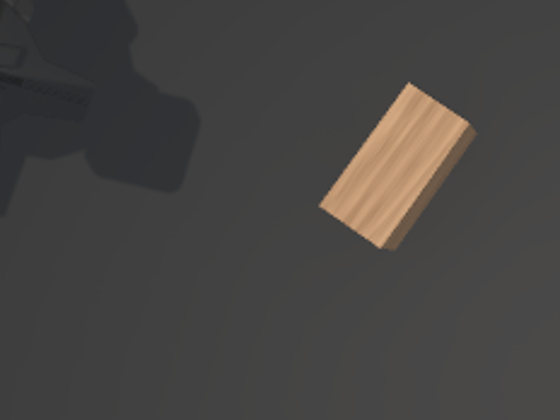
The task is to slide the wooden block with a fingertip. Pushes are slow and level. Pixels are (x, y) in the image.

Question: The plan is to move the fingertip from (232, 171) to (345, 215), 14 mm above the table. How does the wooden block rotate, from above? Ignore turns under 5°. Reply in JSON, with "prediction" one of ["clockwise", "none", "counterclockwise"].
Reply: {"prediction": "counterclockwise"}
